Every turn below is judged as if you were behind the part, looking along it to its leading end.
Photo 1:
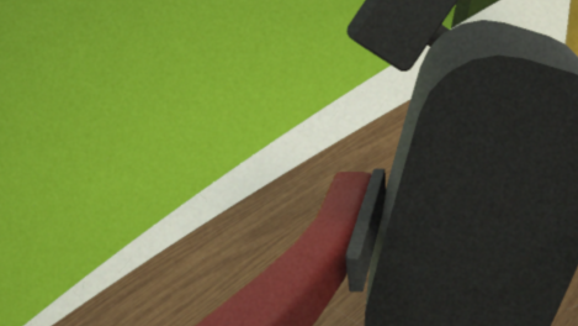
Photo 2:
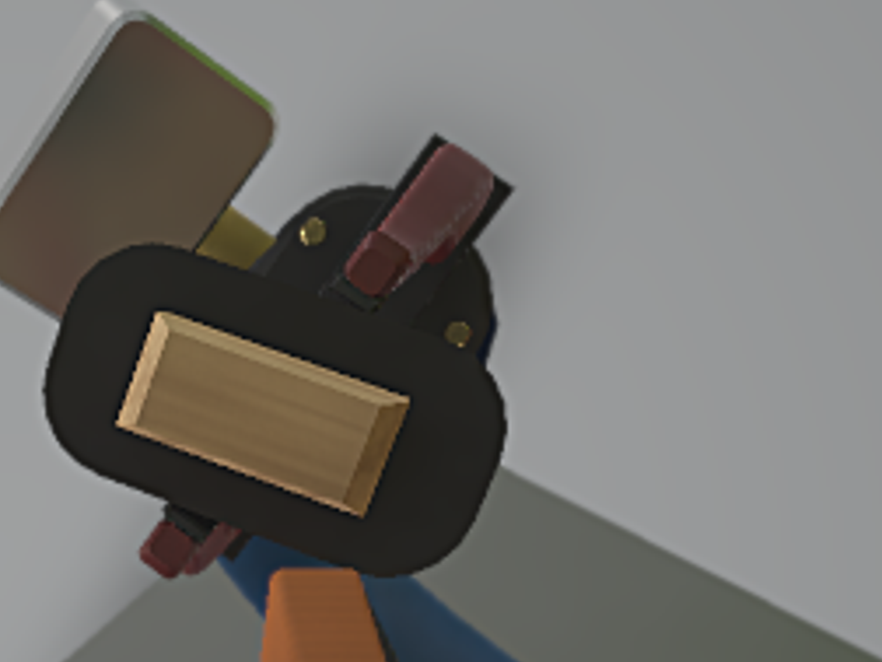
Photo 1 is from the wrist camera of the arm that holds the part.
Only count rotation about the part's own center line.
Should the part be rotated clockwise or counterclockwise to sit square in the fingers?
Counterclockwise
